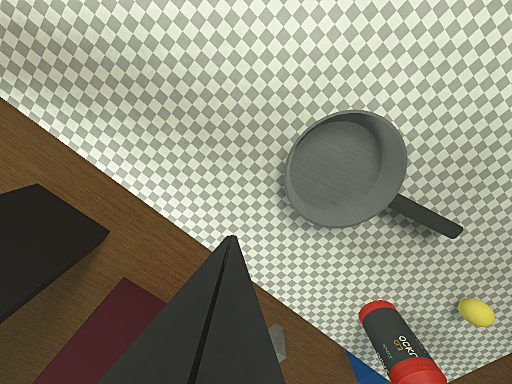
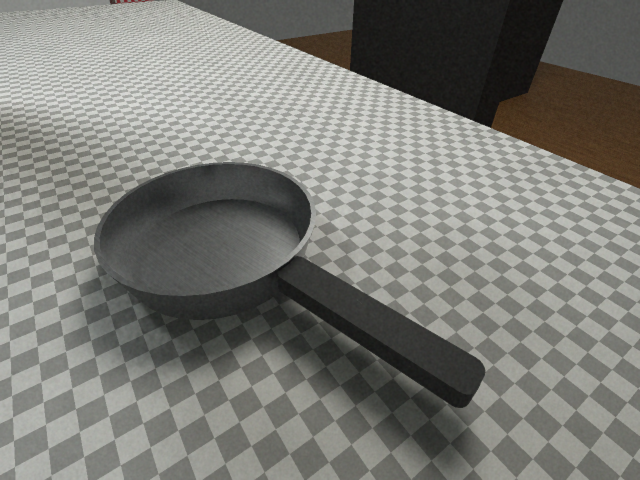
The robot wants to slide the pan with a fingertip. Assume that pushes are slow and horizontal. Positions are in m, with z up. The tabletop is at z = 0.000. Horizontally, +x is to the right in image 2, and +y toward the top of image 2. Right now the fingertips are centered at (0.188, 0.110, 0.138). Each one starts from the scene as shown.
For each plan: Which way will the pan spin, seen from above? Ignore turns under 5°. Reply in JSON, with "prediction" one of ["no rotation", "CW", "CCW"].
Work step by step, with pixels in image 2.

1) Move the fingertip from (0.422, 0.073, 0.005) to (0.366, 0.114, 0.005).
Center of mass: (225, 244)
Path: (356, 276) to (281, 238)
Looking along the push, its line passes 0.036 m right of the center of mass.
Pushing on the right turns it counterclockwise.
Answer: {"prediction": "CCW"}

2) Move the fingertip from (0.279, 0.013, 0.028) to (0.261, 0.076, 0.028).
Center of mass: (225, 244)
Path: (99, 328) to (116, 248)
Looking along the push, its line passes 0.069 m left of the center of mass.
Pushing on the left turns it clockwise.
Answer: {"prediction": "CW"}

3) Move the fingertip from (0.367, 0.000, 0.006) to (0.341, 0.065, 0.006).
Center of mass: (225, 244)
Path: (265, 372) to (238, 283)
Looking along the push, its line passes 0.002 m right of the center of mass.
That leaves almost no lever to turn it.
Answer: {"prediction": "no rotation"}

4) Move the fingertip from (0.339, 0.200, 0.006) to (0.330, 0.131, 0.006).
Center of mass: (225, 244)
Path: (260, 179) to (238, 223)
The line of the push goes through the center of mass.
That leaves almost no lever to turn it.
Answer: {"prediction": "no rotation"}

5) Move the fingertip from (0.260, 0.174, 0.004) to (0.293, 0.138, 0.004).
Center of mass: (225, 244)
Path: (170, 195) to (197, 219)
Looking along the push, its line passes 0.003 m left of the center of mass.
That leaves almost no lever to turn it.
Answer: {"prediction": "no rotation"}

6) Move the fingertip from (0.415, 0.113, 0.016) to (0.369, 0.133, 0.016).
Center of mass: (225, 244)
Path: (343, 228) to (285, 212)
Looking along the push, its line passes 0.047 m right of the center of mass.
Pushing on the right turns it counterclockwise.
Answer: {"prediction": "CCW"}
